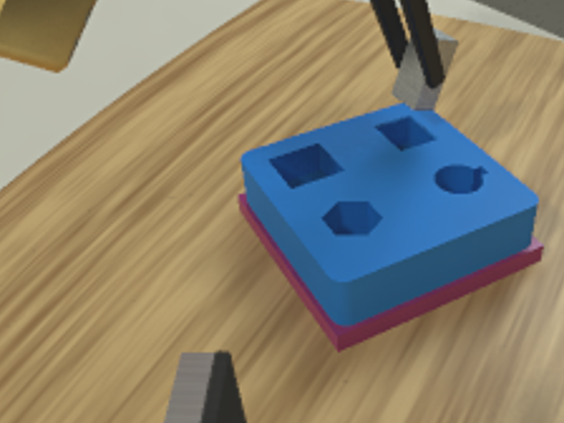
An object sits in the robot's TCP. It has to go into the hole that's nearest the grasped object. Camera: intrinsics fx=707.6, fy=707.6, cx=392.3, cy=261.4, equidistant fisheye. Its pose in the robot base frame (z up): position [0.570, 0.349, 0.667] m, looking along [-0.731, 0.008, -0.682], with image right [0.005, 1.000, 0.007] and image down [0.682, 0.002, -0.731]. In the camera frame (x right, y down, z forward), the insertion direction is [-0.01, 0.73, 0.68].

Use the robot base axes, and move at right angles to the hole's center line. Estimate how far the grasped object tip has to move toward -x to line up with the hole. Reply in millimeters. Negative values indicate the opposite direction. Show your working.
Move to the right ≈ -2.3 mm, along [0.04, 1.00, 0.00]
Move away from the viewer ≈ -1.6 mm, along [-1.00, 0.04, 0.00]
x: -2.3 × 0.04 + -1.6 × -1.0 = 1.5 mm
Final answer: -1.5

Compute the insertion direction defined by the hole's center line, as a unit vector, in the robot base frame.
[0.00, 0.00, -1.00]

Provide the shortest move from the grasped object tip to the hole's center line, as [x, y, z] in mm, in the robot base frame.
[1.5, -2.3, 0.0]

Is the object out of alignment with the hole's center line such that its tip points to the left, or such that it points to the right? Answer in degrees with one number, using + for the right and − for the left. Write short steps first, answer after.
Tip at (412, 102)
20 mm back along its center line: (428, 55)
If it were straight, that would be at (413, 56)
The difference has a component of 15.4 px to the right
At about 2.66 px/mm, that's 15.4 / 2.66 = 5.8 mm
Its back end leans asin(5.8 / 20) = 17° that way, so its tip points to the left
Final answer: -17

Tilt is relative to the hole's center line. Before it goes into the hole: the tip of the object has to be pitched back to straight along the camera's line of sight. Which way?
Away from the lens

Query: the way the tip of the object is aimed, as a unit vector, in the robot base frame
[0.17, -0.30, -0.94]
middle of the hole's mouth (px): (405, 132)
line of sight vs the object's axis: 72°
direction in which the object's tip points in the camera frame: [-0.30, 0.80, 0.51]
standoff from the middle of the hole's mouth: 12.9 mm
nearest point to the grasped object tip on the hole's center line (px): (406, 104)
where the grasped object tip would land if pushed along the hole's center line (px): (411, 130)
